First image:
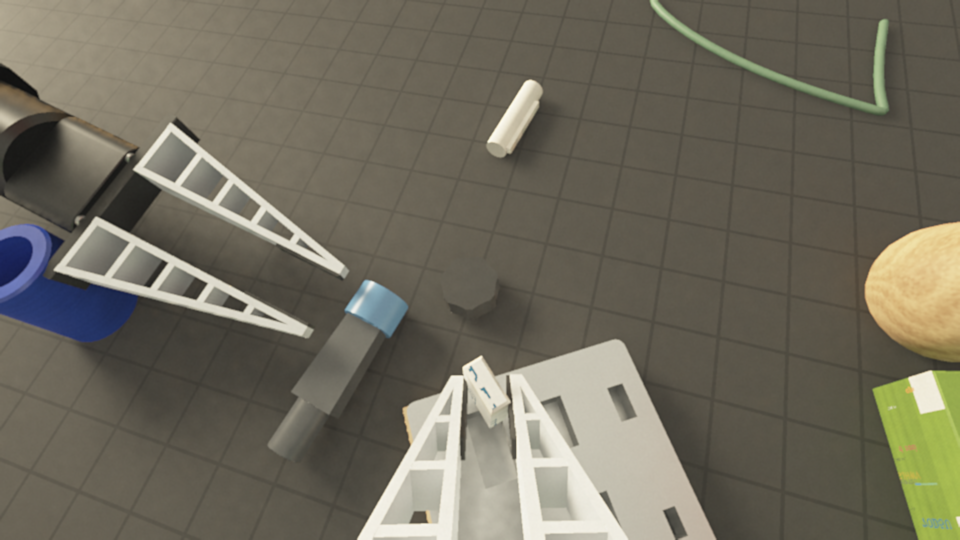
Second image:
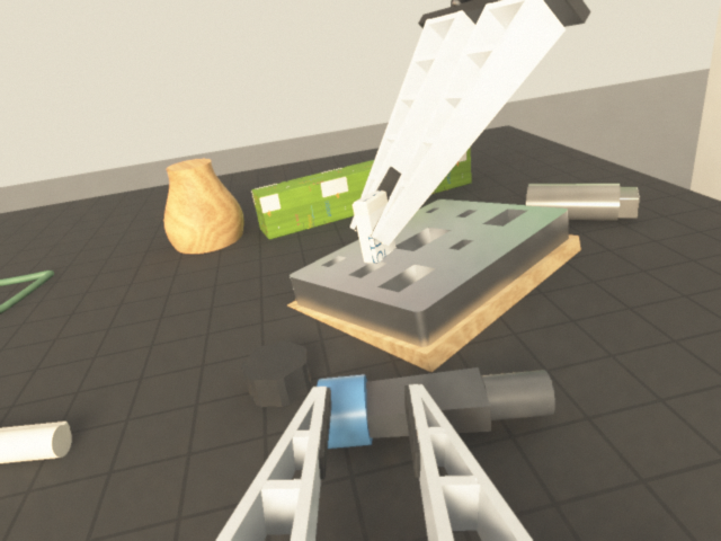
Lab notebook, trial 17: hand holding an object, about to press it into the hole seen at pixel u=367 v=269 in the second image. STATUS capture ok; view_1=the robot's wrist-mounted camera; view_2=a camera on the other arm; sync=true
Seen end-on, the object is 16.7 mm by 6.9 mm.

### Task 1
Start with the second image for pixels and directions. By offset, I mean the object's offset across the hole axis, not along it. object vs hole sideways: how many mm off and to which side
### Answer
7.2 mm, right

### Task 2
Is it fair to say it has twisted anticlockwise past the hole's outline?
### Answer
Yes

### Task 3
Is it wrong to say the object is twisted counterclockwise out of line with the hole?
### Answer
No

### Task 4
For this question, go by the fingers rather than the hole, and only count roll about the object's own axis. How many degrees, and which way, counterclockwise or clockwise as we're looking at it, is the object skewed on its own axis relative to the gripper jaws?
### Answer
30.2 degrees counterclockwise

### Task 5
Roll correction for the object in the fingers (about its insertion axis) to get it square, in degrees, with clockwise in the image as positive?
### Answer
30.2°

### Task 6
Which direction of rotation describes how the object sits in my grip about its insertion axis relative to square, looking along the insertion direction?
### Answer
Counterclockwise

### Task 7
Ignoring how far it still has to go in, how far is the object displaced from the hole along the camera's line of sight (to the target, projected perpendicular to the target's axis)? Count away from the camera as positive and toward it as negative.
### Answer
-26.9 mm

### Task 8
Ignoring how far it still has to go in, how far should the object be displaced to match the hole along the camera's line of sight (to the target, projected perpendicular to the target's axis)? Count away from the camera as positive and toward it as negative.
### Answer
+26.9 mm
